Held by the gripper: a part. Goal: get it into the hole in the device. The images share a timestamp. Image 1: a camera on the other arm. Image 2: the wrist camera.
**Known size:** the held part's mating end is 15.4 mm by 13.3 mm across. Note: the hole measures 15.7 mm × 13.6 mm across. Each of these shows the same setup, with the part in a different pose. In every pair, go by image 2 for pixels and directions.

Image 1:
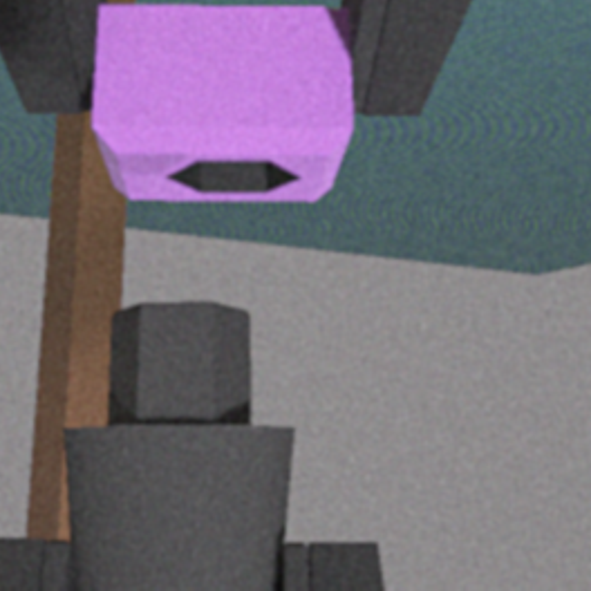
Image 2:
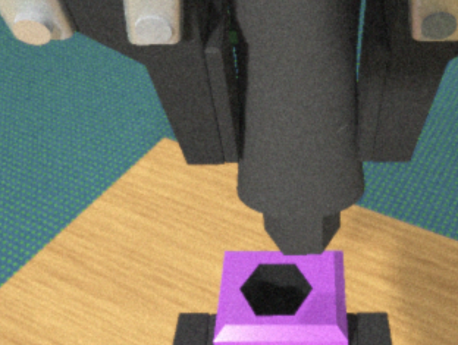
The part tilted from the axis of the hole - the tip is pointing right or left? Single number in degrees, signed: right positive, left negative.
1
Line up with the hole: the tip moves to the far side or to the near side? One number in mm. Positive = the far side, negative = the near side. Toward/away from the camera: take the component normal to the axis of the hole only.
-3
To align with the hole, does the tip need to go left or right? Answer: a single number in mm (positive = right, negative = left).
-6
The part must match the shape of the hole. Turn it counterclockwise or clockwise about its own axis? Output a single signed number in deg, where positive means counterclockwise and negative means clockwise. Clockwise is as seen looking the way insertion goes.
-1
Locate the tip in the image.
(302, 230)

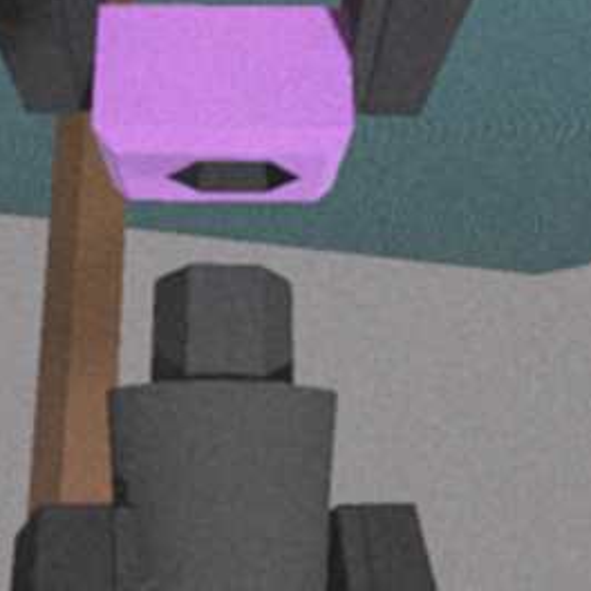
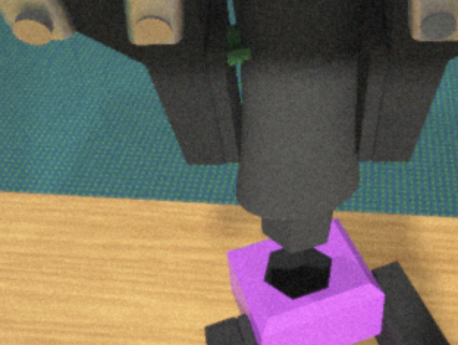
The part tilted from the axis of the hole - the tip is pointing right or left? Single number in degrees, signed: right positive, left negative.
-1
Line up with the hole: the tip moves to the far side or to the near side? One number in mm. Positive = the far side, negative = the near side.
-3
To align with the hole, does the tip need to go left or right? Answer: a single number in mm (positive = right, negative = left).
0
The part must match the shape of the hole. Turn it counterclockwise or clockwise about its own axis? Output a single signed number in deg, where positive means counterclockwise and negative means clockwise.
2
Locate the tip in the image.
(298, 224)
